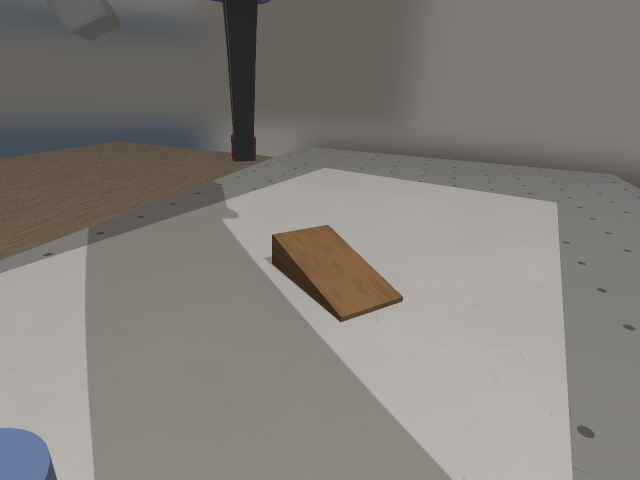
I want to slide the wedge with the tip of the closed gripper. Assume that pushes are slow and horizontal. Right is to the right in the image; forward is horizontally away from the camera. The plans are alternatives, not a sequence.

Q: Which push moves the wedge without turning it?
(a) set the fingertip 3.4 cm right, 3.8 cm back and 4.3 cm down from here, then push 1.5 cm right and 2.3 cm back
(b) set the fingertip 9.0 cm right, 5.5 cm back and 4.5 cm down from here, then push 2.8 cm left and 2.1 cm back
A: (a)
